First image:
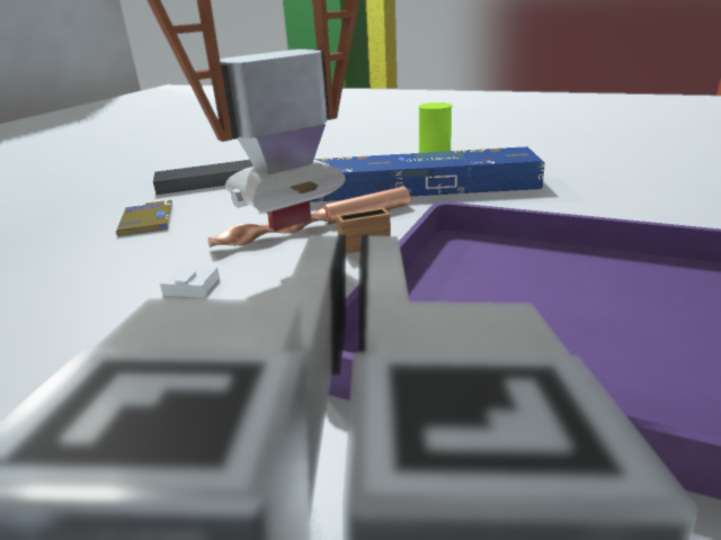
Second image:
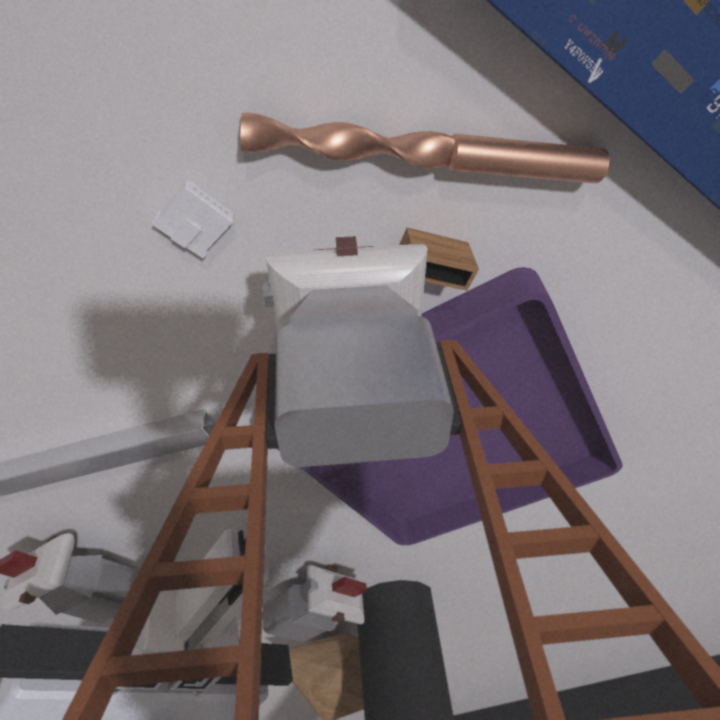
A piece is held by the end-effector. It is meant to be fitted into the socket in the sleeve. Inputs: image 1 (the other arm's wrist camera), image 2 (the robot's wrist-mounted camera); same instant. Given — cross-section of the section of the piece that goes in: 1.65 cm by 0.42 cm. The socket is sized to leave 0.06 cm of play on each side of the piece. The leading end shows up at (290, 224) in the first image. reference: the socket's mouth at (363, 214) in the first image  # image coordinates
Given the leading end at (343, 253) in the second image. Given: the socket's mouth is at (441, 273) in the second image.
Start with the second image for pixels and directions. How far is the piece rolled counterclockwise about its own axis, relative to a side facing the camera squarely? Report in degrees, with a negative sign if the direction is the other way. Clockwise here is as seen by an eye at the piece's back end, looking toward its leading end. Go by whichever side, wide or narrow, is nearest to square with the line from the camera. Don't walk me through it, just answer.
-4
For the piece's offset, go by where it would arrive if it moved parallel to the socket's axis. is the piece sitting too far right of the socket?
no
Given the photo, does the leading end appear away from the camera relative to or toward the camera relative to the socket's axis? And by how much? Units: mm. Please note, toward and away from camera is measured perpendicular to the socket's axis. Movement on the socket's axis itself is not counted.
toward, 14.9 mm
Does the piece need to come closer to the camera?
No.
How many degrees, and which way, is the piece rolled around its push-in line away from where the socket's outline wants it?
19° counterclockwise.
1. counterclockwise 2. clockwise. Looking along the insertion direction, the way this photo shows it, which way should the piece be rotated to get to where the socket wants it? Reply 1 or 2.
2
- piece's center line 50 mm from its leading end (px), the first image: (273, 90)
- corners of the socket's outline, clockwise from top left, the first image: (339, 215), (381, 208), (386, 213), (343, 220)
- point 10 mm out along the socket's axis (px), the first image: (361, 190)
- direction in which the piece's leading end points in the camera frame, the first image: [0.06, 0.89, 0.46]
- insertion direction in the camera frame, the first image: [0.06, 0.89, 0.46]
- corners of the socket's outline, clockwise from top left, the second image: (416, 259), (473, 271), (465, 286), (409, 274)
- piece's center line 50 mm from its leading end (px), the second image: (359, 391)
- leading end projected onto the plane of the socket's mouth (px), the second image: (343, 251)
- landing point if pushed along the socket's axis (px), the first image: (291, 226)
